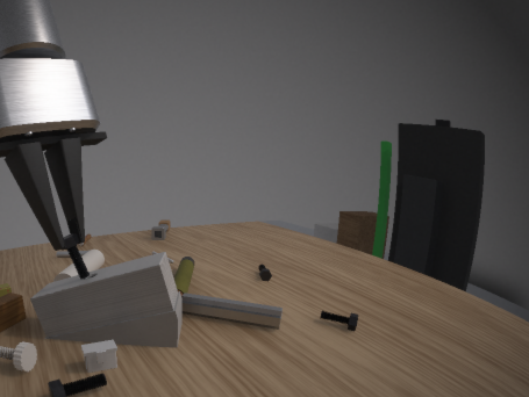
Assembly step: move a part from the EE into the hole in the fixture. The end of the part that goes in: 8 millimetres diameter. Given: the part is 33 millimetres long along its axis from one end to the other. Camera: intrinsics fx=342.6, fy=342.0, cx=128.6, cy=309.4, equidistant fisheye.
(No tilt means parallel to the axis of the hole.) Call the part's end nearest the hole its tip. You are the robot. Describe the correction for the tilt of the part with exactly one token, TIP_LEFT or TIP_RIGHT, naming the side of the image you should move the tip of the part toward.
TIP_LEFT

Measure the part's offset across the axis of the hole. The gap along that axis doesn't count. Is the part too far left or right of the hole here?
left

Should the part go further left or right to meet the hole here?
right

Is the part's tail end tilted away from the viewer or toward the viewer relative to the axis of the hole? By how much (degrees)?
Toward, 5°

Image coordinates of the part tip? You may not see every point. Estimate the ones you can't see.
(85, 276)

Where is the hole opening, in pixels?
(90, 276)

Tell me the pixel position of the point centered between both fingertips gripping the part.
(70, 246)

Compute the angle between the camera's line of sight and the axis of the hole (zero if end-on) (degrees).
78°

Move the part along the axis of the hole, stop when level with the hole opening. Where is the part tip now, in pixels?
(85, 277)

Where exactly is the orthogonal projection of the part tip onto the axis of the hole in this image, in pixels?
(89, 275)
